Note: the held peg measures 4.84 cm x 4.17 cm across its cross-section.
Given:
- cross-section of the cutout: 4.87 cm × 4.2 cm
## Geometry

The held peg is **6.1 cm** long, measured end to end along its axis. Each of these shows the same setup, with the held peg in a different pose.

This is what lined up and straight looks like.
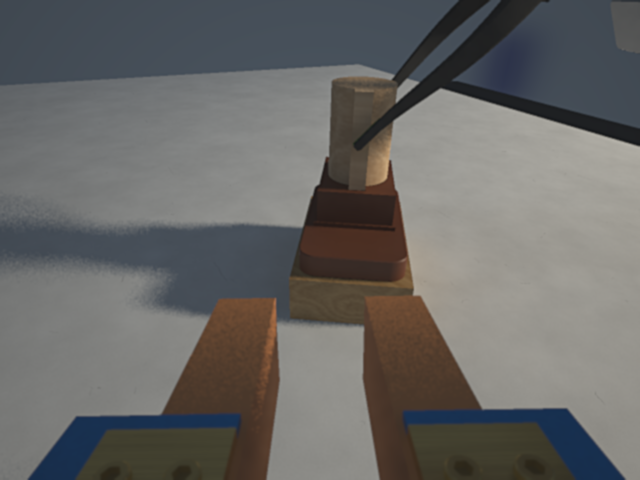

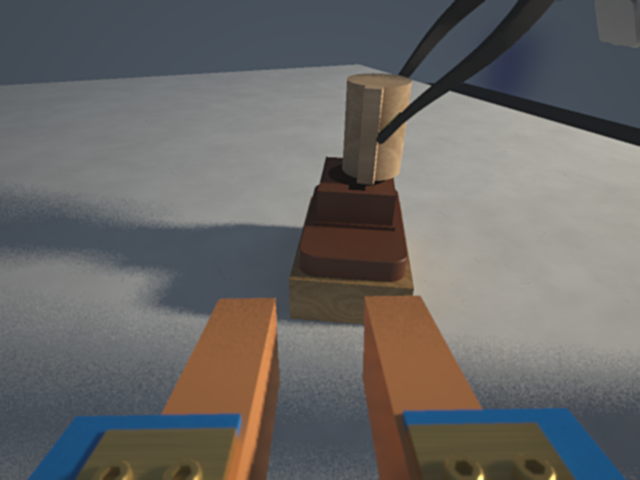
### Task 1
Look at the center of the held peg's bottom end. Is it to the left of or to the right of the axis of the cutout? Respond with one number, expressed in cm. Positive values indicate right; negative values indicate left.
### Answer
+0.9
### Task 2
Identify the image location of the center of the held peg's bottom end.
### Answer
(370, 168)
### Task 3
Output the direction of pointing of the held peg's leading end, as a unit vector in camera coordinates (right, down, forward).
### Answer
[-0.02, 0.83, 0.55]

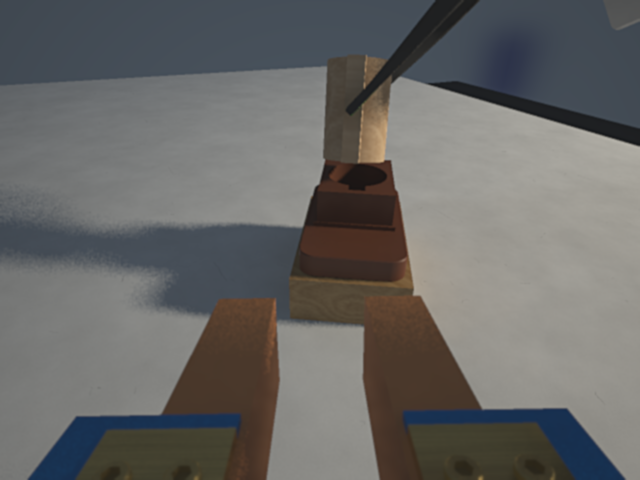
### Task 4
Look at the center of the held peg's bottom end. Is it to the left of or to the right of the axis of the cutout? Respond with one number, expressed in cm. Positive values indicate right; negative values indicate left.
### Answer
-0.4
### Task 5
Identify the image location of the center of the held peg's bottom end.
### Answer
(353, 159)
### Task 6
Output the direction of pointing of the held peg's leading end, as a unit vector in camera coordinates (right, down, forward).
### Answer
[-0.04, 0.95, 0.29]

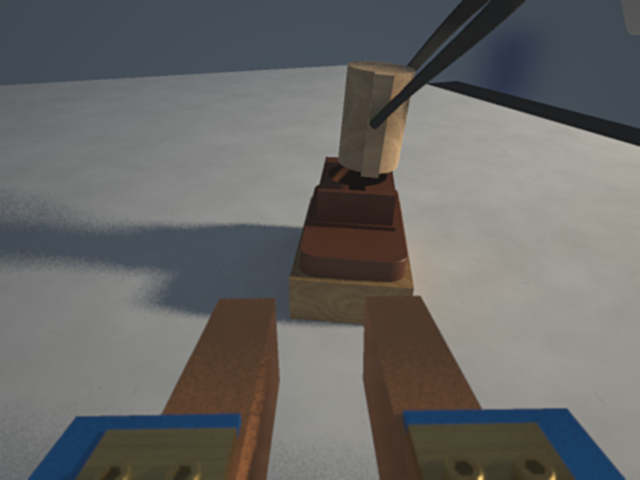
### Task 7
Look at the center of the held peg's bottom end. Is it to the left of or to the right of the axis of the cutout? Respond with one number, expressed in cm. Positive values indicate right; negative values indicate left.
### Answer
+0.6
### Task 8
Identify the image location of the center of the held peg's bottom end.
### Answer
(367, 161)
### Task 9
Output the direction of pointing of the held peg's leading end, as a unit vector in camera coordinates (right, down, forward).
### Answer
[-0.07, 0.84, 0.54]
